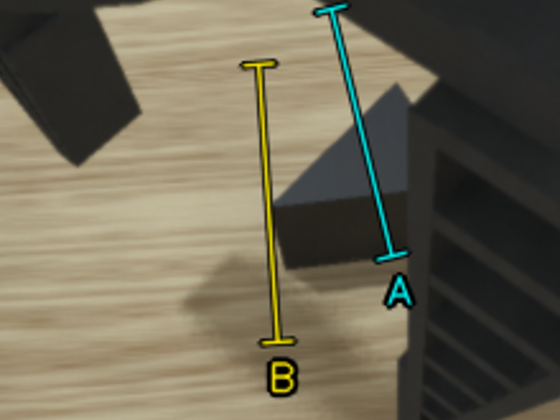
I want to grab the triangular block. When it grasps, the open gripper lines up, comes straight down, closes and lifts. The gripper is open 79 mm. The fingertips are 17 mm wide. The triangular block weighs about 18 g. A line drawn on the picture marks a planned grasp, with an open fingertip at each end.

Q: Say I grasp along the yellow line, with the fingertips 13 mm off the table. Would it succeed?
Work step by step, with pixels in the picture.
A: Open fingertips: [258, 64] and [277, 342]
Way in: clear.
The fingers overlap it by 18 mm from their tips.
Width at the pads: 5 mm
Once gripped, the pads press on it about 20° from head-on.
Weight: about 18 g
Center of mass: [379, 191], 23 mm horizontally from the middle of where it's gripped
The pads can hold that.
Answer: Yes
